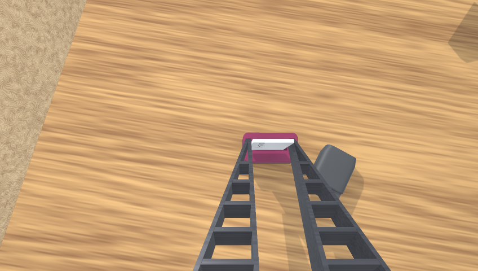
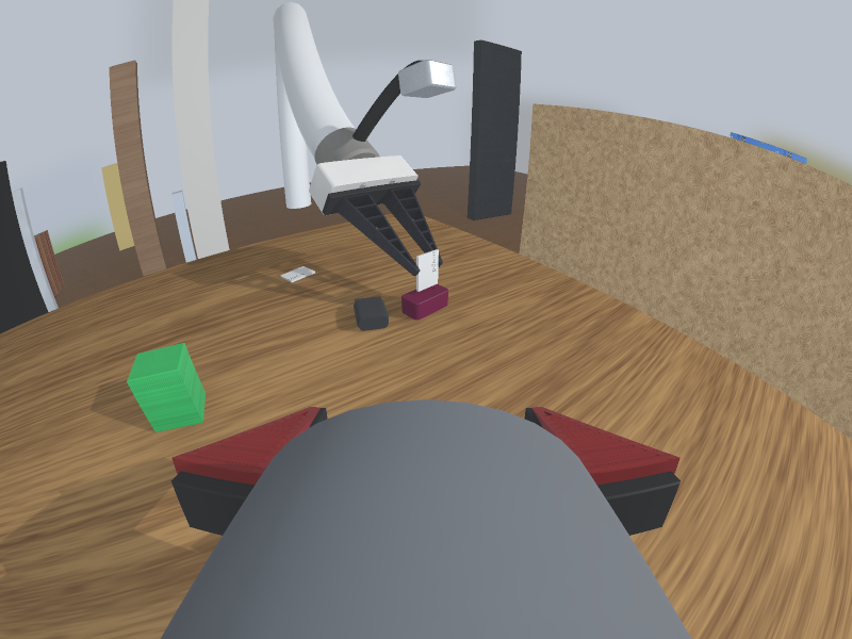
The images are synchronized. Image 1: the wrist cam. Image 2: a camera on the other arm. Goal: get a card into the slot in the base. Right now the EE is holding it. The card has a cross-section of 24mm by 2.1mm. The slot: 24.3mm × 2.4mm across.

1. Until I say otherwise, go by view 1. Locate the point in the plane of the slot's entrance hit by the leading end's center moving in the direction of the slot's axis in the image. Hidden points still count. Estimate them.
(265, 149)

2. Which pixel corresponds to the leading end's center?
(265, 148)

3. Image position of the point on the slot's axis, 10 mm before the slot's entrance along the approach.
(272, 146)

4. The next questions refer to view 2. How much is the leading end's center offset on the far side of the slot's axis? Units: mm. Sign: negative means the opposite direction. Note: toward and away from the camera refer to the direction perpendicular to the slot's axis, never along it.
3

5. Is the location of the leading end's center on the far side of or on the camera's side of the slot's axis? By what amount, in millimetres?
3 mm to the far side

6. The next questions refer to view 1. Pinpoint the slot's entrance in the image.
(270, 148)

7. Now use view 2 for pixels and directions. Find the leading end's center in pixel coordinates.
(427, 287)

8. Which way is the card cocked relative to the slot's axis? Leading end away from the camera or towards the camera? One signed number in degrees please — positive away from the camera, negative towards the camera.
-1

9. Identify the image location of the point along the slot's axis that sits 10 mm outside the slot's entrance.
(424, 281)

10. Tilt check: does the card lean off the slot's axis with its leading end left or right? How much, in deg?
0°

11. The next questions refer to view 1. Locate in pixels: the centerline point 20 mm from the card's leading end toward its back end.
(270, 144)

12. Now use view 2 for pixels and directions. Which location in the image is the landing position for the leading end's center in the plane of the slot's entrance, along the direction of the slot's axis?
(427, 290)

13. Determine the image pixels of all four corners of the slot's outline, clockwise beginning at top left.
(413, 295), (433, 287), (435, 288), (415, 296)

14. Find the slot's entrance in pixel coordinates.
(424, 291)

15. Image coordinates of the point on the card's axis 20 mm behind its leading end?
(427, 266)

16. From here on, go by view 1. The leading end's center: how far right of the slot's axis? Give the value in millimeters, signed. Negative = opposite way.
-4

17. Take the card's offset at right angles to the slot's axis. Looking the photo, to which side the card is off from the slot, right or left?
Left
